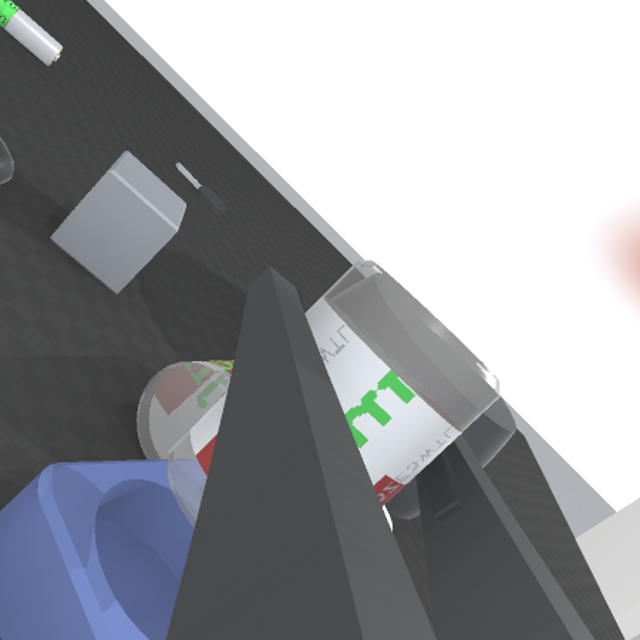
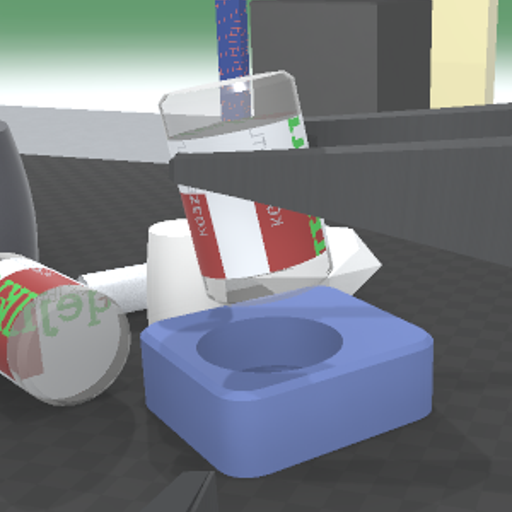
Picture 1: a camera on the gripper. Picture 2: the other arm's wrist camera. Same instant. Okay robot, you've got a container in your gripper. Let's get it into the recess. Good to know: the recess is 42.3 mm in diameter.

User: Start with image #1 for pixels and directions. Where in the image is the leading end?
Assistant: (227, 519)
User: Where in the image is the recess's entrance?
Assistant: (174, 564)
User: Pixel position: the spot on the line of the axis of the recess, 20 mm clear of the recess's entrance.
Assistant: (238, 512)
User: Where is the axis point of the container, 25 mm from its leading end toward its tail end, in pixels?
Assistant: (314, 435)
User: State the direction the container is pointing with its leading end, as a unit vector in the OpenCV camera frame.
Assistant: [-0.68, 0.71, 0.15]
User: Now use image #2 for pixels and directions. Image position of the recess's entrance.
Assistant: (270, 342)
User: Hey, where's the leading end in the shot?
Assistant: (271, 285)
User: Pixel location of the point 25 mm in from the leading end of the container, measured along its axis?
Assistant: (252, 200)
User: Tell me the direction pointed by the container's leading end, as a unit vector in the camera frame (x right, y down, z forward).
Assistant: [0.18, 0.94, 0.29]
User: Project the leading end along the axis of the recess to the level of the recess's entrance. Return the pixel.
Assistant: (274, 344)
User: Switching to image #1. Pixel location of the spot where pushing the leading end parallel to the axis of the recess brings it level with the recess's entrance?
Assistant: (170, 566)
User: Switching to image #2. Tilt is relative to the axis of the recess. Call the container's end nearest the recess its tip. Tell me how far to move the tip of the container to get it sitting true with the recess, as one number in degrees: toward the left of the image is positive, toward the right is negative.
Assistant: 10°
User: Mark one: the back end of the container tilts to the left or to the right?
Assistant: left
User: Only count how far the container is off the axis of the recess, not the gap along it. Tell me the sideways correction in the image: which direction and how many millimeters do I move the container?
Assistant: Left, 1.0 mm
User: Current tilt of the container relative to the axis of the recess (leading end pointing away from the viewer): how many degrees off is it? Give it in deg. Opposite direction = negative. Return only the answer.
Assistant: -3
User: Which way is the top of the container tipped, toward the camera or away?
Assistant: away
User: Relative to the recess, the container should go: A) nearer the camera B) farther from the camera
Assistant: B
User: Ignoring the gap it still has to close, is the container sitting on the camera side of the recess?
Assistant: Yes
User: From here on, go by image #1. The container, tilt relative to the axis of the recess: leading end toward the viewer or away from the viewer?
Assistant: Toward
